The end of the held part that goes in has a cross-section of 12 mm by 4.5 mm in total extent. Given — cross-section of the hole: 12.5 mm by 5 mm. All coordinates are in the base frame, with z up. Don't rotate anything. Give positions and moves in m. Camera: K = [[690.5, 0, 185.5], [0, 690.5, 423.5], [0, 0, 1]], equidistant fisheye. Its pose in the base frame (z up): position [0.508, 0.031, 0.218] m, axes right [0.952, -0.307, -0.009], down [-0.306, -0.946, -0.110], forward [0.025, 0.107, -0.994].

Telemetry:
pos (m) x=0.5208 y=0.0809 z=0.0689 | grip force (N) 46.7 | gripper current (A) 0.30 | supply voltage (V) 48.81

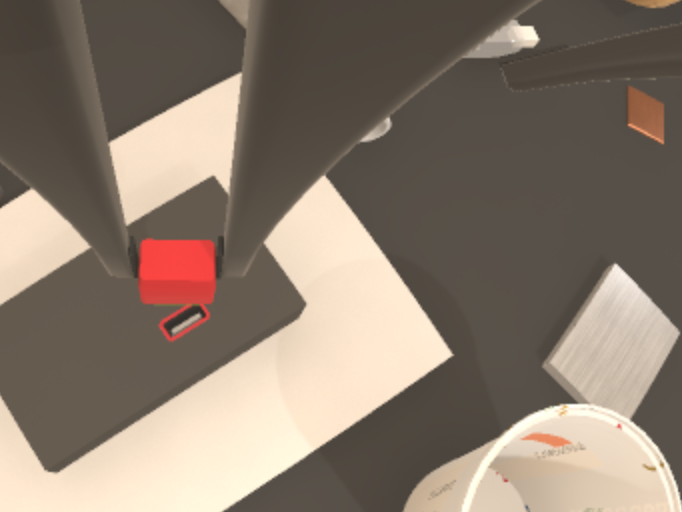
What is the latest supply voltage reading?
48.81 V
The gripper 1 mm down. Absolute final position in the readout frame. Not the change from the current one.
x=0.5208 y=0.0809 z=0.0679
